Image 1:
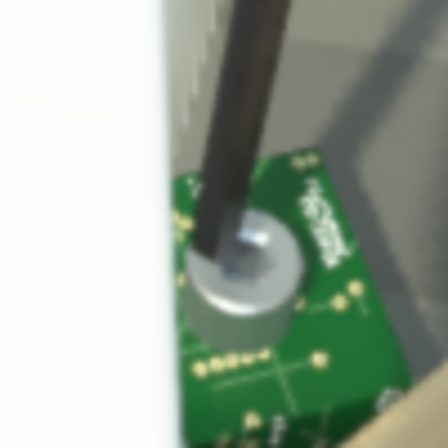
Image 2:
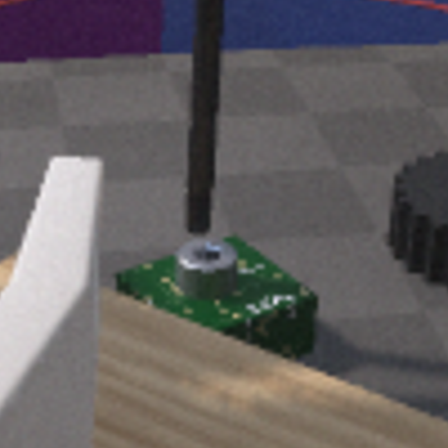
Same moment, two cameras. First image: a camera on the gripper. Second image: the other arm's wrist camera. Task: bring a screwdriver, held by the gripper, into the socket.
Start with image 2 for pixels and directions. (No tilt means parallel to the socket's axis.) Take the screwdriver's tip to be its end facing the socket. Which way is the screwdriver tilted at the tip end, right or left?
Left
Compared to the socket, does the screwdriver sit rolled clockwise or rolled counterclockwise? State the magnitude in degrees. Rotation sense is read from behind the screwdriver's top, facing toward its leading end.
clockwise, 15 deg
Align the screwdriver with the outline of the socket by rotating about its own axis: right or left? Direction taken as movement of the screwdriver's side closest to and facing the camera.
right
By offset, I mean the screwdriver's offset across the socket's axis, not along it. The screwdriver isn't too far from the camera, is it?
Yes, it is.
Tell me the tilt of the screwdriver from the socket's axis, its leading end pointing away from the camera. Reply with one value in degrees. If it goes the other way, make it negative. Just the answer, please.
2
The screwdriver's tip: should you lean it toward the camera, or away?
toward
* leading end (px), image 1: [212, 242]
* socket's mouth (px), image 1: [244, 257]
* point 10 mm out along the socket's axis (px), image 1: [254, 195]
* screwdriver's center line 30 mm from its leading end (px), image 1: [254, 40]
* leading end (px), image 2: [198, 229]
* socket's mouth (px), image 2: [207, 252]
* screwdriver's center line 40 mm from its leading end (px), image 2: [207, 52]
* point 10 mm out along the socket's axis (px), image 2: [208, 210]
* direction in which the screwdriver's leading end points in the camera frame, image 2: [-0.07, 0.84, 0.55]
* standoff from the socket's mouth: 3.5 mm
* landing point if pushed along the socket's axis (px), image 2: [197, 244]
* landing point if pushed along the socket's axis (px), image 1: [209, 264]
